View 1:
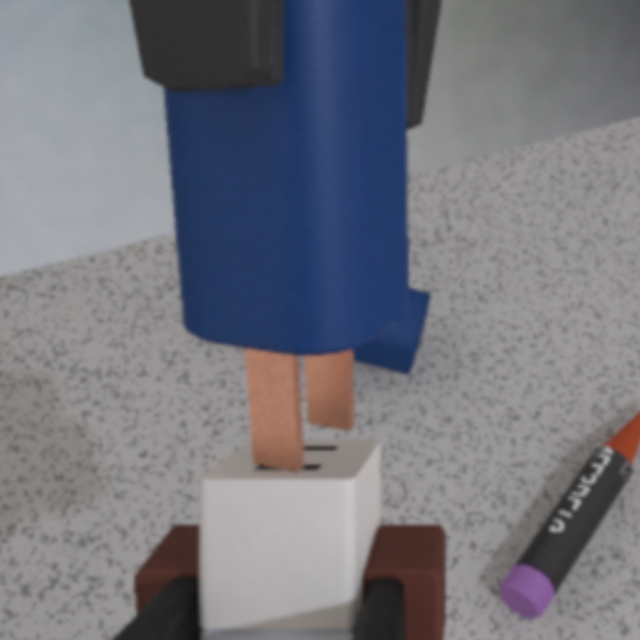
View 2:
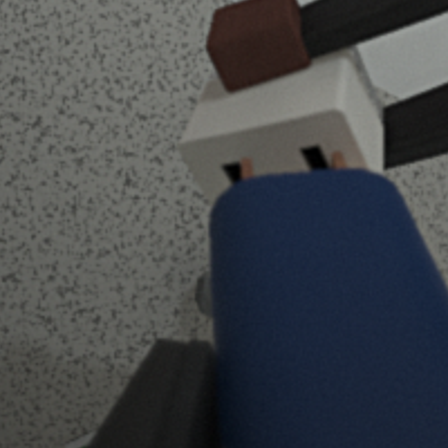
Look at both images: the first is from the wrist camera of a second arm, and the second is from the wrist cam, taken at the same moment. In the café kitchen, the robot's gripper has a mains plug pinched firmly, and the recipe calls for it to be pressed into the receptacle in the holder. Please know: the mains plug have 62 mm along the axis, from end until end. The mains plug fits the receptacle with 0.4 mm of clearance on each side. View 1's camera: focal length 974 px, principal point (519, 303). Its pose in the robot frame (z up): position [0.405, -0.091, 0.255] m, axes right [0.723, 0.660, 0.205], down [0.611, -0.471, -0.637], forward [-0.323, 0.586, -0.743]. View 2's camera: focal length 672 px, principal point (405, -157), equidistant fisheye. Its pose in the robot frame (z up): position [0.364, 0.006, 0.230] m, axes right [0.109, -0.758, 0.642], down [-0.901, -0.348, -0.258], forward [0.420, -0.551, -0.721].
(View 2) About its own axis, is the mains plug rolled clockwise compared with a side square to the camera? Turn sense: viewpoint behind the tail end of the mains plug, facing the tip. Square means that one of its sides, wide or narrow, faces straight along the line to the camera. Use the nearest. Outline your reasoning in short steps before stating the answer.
Across its tip, its midline runs from (242, 175) to (341, 167)
Square to the camera, that would run from (243, 180) to (340, 162)
So it's rolled about 7° clockwise
Answer: Yes
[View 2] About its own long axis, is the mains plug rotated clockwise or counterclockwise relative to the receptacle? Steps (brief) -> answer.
Across its tip, its midline runs from (242, 175) to (341, 167)
Matched to the receptacle, that would run from (246, 188) to (338, 154)
So it's rolled about 20° clockwise
Answer: Clockwise
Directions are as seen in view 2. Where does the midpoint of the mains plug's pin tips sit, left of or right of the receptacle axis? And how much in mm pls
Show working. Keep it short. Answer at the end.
Tip at (292, 171), receptacle at (279, 175)
Gap along the axis ≈ 2.0 mm
Pushed straight in, it lands at (293, 163)
Its miss has a component of 12.0 px right
Scale that way ≈ 6.89 px/mm
Offset = 12.0 / 6.89 = 1.7 mm
Answer: Right, 1.7 mm
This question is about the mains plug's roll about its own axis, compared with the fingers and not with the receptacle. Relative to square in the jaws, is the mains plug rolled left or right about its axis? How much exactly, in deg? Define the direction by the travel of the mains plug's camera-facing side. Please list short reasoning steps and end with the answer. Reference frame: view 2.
Across its tip, its midline runs from (242, 175) to (341, 167)
Square in the fingers, that would run from (242, 174) to (341, 168)
So it's rolled about 1° left
Answer: Left, 1°
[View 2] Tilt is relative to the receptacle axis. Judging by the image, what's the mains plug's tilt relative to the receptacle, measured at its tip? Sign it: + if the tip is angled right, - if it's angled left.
-12°
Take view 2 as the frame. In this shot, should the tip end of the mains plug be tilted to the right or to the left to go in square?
It should be tilted to the right.
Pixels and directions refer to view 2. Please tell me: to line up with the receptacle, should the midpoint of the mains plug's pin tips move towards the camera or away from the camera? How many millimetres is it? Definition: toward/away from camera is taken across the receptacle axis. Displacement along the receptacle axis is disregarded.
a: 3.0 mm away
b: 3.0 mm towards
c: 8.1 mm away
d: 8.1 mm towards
a
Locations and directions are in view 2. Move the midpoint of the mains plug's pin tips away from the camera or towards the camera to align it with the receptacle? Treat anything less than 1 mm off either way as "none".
Away
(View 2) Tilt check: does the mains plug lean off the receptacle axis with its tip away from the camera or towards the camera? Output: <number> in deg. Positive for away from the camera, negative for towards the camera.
9
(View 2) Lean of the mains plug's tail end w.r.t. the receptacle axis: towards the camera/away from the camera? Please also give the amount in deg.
Towards, 9°
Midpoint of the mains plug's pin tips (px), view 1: (306, 446)
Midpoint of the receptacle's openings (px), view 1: (298, 457)
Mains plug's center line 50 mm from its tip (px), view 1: (287, 41)
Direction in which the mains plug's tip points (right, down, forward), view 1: [-0.02, 0.95, 0.30]
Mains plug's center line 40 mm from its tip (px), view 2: (346, 388)
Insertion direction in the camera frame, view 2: [-0.02, -0.20, 0.98]
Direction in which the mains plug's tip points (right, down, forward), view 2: [-0.26, -0.11, 0.96]
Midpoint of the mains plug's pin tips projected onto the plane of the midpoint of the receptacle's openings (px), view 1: (306, 462)
